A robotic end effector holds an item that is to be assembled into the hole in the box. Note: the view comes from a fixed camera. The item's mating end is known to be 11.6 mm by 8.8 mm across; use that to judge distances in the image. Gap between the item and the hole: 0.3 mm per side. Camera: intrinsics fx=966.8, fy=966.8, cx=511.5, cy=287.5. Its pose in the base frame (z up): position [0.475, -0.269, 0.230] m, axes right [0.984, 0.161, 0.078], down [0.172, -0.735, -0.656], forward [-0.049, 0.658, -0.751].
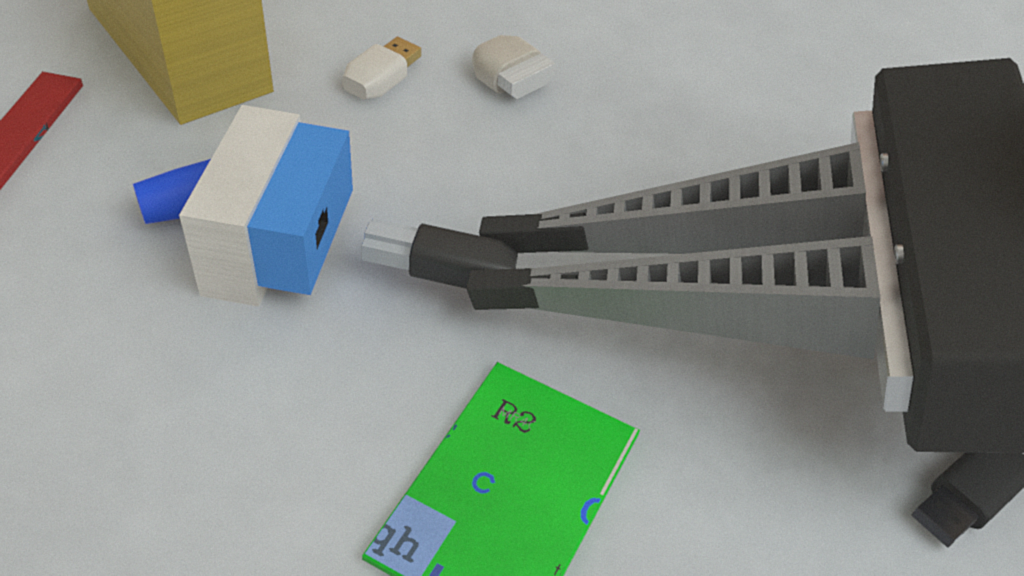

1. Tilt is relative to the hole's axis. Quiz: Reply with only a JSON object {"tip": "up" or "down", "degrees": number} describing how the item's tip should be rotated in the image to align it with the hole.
{"tip": "down", "degrees": 2}
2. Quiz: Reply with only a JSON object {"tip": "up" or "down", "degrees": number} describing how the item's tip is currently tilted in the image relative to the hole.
{"tip": "up", "degrees": 2}
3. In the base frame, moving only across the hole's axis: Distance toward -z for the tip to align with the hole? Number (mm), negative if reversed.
-6
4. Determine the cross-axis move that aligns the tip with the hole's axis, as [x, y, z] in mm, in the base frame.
[0.0, -4.2, 5.9]
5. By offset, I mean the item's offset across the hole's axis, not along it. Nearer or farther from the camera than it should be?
farther
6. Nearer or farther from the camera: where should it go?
nearer
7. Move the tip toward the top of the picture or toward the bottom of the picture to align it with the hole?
up
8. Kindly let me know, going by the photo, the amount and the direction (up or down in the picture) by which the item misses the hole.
Down, 1 mm
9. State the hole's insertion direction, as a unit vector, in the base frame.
[-1.00, 0.00, 0.00]
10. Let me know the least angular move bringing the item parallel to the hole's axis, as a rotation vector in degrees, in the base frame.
[0, -1, 2]
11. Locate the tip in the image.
(366, 238)
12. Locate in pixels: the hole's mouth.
(322, 228)
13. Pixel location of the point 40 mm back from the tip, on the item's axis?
(494, 267)
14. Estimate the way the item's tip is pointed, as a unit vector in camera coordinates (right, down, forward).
[-0.98, -0.21, 0.05]
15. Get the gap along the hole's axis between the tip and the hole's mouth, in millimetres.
12 mm
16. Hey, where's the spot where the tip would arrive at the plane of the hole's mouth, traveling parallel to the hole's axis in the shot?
(327, 232)
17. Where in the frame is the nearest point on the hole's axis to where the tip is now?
(362, 235)
